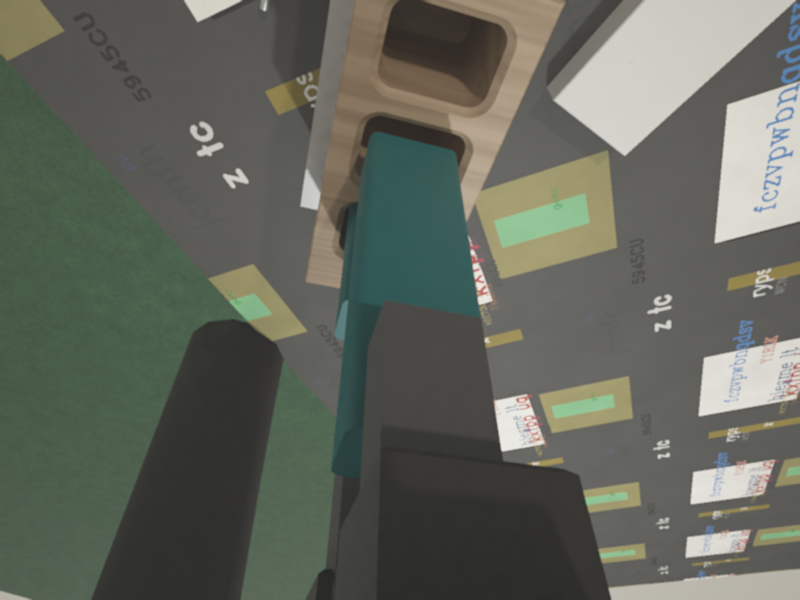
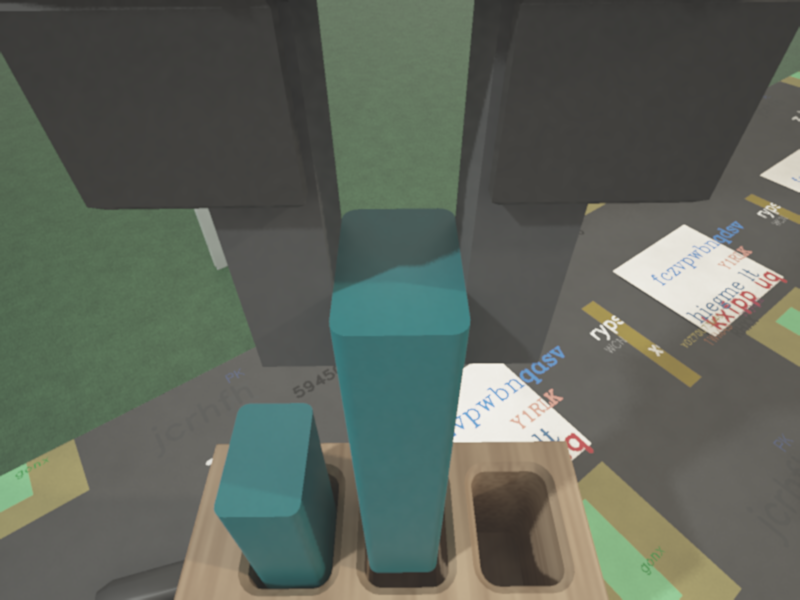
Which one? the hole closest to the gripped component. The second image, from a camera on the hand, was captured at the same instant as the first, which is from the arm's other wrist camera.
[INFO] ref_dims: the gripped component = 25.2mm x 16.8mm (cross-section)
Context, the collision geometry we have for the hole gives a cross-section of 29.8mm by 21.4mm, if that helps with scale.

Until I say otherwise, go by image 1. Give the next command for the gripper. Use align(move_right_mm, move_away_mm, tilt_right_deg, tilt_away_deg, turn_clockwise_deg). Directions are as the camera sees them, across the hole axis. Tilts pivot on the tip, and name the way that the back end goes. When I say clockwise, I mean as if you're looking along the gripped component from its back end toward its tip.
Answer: align(0.6, -0.8, 0, 0, 0)

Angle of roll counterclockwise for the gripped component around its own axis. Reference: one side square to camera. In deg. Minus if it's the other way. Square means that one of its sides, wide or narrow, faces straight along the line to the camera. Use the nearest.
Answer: -17
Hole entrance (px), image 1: (409, 162)
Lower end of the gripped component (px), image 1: (407, 167)
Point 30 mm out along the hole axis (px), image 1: (411, 225)
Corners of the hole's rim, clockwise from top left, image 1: (367, 115), (471, 141), (446, 203), (352, 181)
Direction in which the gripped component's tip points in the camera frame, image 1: [0.00, -0.72, 0.69]
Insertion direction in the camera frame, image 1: [0.00, -0.72, 0.70]
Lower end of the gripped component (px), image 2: (402, 519)
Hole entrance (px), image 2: (405, 522)
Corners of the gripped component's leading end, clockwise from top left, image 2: (371, 474), (431, 473), (437, 571), (368, 572)
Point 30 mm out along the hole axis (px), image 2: (406, 472)
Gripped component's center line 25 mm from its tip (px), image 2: (401, 477)
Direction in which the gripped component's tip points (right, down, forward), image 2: [0.01, 0.70, 0.71]
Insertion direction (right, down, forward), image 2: [0.00, 0.70, 0.71]
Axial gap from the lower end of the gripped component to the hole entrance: 1.2 mm
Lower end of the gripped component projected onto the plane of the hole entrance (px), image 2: (402, 521)
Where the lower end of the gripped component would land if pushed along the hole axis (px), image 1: (407, 164)

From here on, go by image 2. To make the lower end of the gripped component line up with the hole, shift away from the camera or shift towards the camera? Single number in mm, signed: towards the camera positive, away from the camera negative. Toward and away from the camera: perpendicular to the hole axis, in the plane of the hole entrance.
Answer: 0.3
